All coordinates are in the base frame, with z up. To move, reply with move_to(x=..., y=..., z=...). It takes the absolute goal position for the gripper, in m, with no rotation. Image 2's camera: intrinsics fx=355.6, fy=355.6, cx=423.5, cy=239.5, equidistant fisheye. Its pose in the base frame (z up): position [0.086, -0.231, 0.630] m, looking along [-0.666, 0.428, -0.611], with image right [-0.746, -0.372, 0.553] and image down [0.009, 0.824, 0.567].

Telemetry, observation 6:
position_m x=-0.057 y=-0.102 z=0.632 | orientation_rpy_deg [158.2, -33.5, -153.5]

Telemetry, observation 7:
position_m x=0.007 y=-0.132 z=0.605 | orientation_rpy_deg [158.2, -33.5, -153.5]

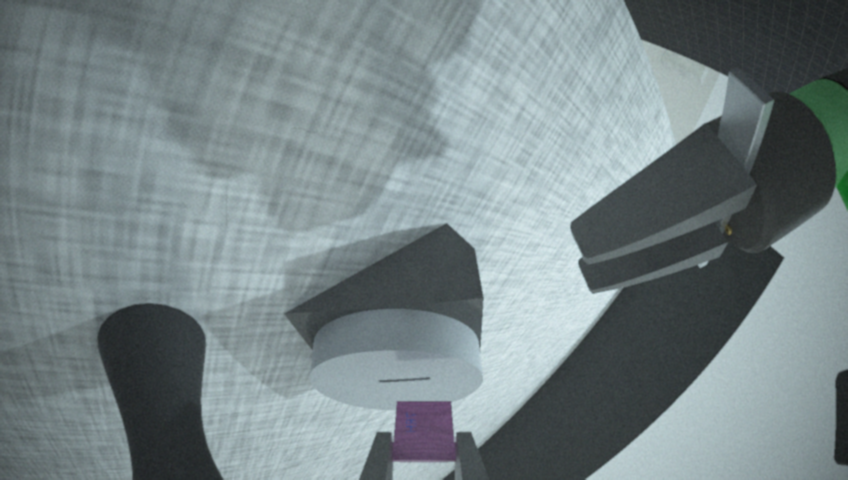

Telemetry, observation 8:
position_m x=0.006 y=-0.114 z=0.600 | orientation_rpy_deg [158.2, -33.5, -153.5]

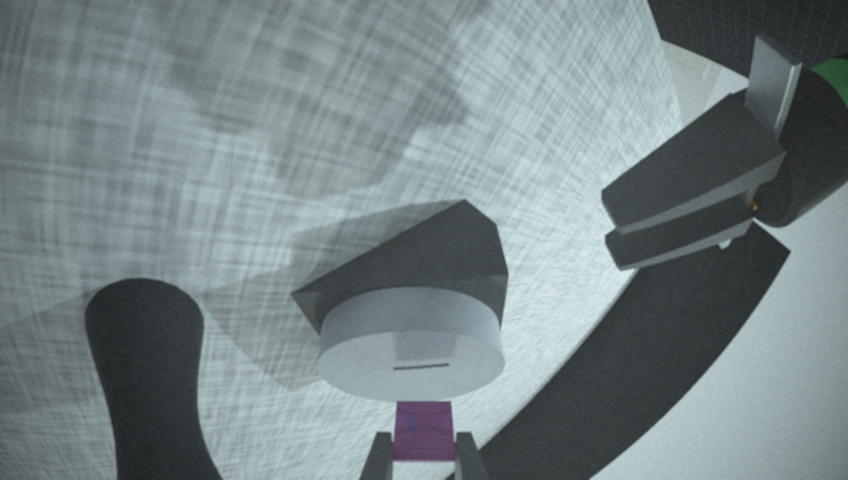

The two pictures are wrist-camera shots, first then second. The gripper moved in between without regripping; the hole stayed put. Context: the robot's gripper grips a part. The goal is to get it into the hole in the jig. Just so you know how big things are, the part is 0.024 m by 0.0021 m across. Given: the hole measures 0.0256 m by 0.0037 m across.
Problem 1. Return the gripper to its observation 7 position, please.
move_to(x=0.007, y=-0.132, z=0.605)
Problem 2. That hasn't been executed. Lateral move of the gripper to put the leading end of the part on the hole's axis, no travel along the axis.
move_to(x=0.009, y=-0.118, z=0.600)
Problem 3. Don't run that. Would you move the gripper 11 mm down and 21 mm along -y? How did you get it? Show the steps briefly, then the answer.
Now at x=0.006 y=-0.114 z=0.600
Move by x=0.000 y=-0.021 z=-0.011
x: 0.006 + 0.000 = 0.006
y: -0.114 - 0.021 = -0.135
z: 0.600 - 0.011 = 0.589
=> move_to(x=0.006, y=-0.135, z=0.589)
